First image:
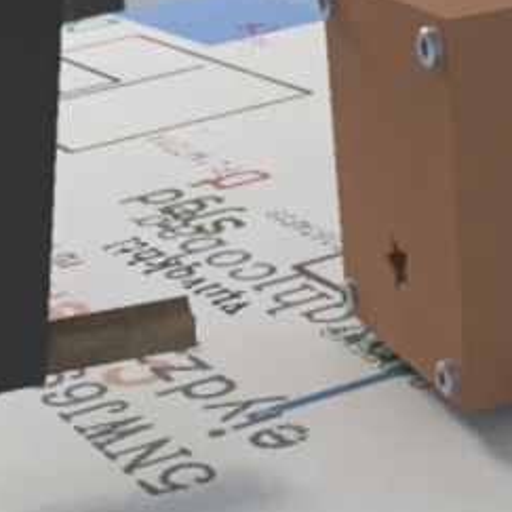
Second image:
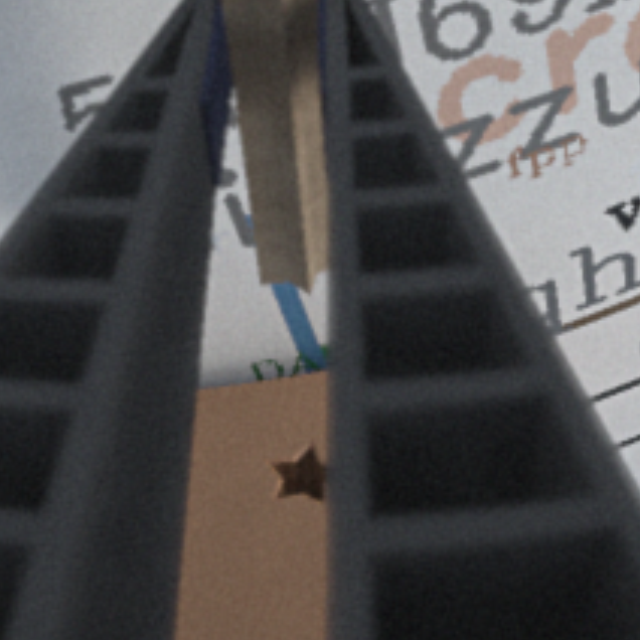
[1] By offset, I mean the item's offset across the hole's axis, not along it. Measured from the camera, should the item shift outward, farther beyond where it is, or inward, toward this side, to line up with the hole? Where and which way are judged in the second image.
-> Inward
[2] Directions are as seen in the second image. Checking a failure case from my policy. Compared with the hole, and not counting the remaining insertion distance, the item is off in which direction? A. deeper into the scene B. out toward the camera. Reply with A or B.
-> A
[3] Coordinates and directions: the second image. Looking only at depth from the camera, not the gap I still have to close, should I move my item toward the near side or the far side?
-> Toward the near side.
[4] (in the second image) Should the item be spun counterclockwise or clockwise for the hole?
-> Counterclockwise
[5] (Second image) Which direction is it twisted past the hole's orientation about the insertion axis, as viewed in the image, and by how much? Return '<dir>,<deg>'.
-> clockwise,9.6
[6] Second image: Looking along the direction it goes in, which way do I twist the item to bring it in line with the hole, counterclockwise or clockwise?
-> Twist it 9.6° counterclockwise.
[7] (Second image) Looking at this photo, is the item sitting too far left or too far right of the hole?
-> It's sitting too far right.
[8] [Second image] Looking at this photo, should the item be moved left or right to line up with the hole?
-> It should be moved left.
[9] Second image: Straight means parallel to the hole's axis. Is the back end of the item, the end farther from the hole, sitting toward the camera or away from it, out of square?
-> Toward the camera
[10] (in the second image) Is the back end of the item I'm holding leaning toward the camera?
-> Yes.
